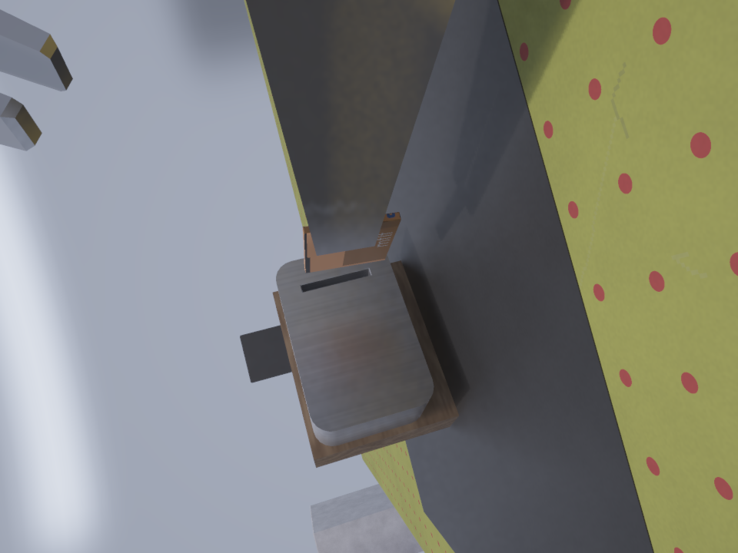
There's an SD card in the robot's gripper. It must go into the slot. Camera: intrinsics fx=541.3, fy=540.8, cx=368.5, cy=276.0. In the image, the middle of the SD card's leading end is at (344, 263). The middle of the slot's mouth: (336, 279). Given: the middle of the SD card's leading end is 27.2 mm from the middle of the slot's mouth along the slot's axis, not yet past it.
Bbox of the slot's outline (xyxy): [300, 268, 370, 291]
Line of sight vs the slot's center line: 27°
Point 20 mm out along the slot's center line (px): (335, 251)
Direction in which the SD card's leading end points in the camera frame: [-0.10, 0.28, 0.95]
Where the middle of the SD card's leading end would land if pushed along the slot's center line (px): (344, 301)
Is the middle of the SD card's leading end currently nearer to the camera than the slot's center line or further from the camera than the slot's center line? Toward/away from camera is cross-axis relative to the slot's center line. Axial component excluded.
Nearer
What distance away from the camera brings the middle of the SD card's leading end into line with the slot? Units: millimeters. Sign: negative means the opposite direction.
8.3
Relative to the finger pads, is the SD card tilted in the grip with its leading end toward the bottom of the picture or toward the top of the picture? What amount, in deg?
Up, 11°
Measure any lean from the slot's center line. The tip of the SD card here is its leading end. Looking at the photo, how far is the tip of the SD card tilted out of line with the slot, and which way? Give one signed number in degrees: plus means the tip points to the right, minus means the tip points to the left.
-3°
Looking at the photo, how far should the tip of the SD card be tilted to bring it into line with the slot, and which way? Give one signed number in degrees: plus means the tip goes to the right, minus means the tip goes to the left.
3°
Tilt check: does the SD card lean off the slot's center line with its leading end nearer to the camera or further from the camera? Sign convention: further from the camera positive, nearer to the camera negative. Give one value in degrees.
11
